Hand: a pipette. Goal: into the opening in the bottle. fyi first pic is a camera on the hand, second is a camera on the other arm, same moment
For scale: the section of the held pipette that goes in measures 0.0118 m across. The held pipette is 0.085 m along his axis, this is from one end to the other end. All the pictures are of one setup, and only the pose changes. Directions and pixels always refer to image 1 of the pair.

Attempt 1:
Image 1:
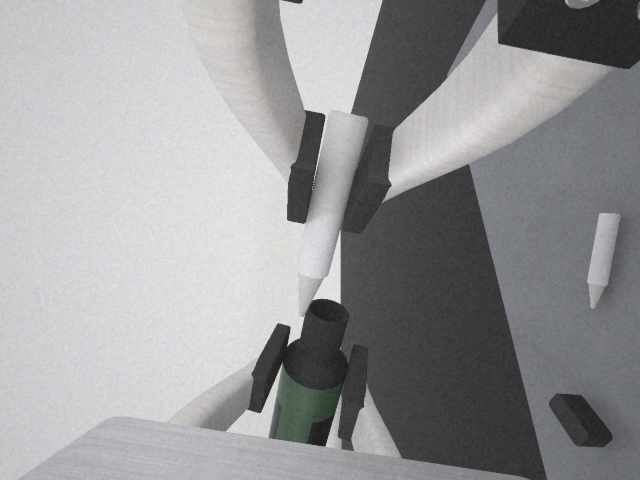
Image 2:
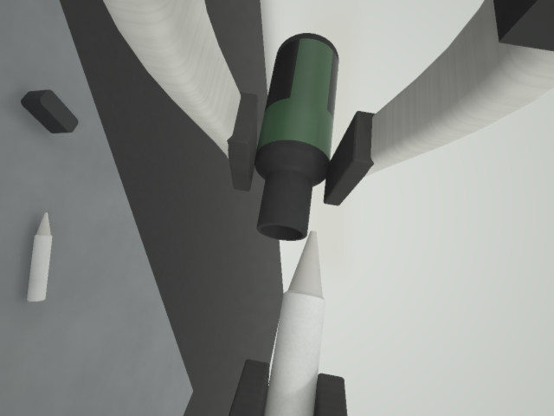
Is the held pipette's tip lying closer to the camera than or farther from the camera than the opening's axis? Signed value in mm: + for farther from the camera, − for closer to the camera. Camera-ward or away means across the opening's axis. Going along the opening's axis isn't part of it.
-11

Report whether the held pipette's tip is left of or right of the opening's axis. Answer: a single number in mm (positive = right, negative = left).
-11

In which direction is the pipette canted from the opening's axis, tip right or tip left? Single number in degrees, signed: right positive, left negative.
-2
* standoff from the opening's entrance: 1 mm

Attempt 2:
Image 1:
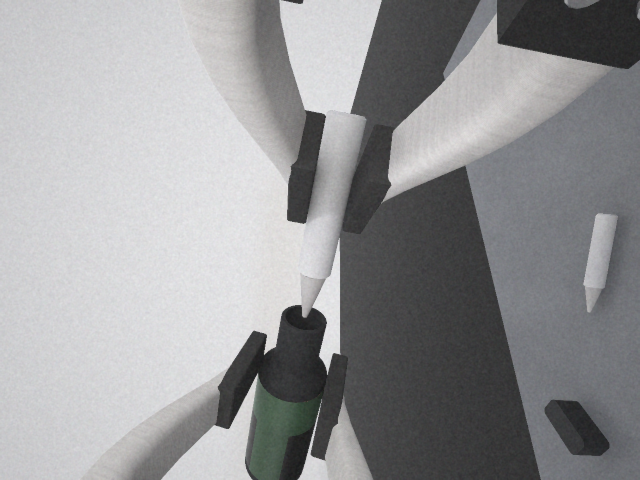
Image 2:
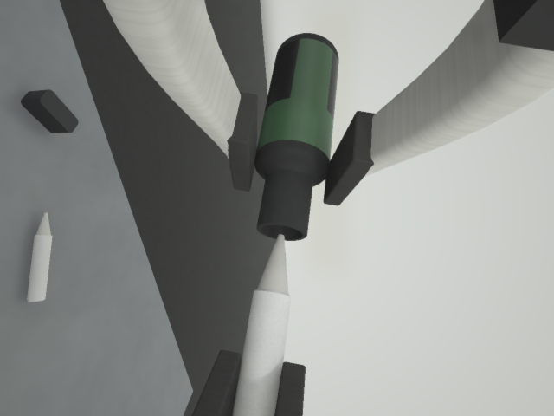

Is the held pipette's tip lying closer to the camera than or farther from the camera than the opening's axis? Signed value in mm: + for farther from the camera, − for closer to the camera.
0

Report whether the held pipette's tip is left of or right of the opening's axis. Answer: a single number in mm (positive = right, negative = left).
0

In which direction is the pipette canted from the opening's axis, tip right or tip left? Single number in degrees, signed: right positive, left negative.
0
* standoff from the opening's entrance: 1 mm

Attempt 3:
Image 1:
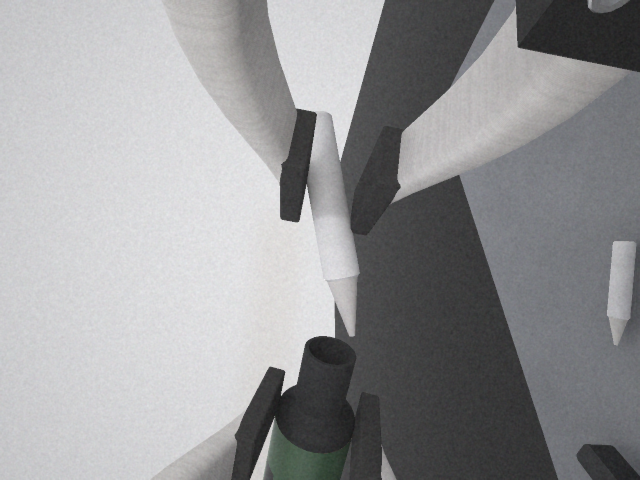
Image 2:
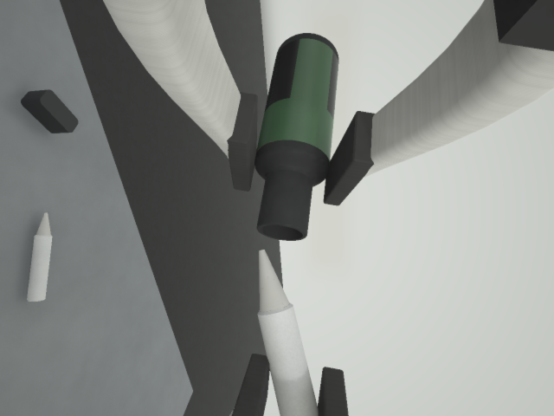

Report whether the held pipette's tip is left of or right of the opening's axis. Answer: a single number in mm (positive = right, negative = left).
7

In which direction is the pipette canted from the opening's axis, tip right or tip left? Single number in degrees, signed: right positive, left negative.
23
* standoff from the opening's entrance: 8 mm

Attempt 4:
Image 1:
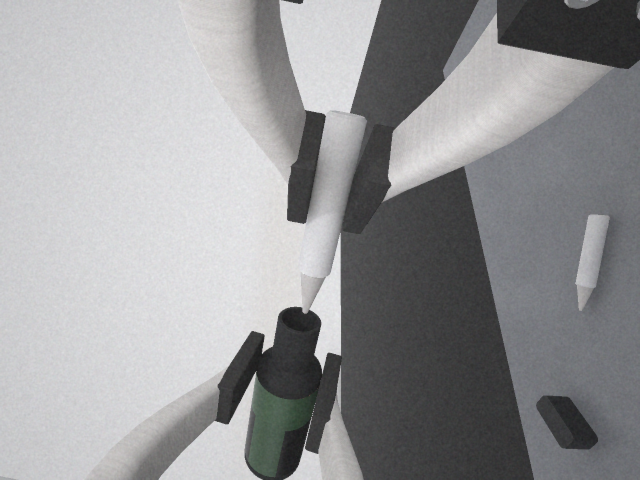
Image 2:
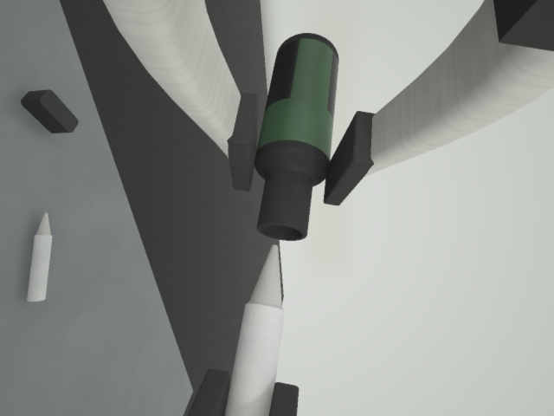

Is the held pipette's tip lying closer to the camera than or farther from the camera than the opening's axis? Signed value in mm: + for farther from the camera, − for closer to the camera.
-2

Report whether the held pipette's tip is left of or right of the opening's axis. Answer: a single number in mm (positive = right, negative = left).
2
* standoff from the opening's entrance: 6 mm
